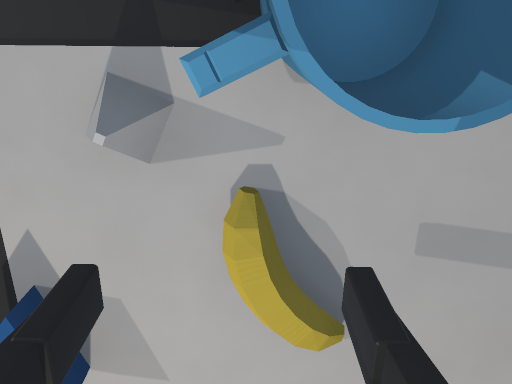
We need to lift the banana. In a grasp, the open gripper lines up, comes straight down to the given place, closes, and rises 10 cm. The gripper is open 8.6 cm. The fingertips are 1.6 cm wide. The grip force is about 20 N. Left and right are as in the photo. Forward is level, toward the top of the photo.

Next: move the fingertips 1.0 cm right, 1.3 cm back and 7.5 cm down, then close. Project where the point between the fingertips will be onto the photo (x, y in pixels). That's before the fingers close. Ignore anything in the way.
(252, 228)

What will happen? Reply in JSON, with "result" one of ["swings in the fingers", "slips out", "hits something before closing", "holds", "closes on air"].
{"result": "holds"}

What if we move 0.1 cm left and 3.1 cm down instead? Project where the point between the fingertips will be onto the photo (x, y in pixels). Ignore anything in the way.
(225, 247)
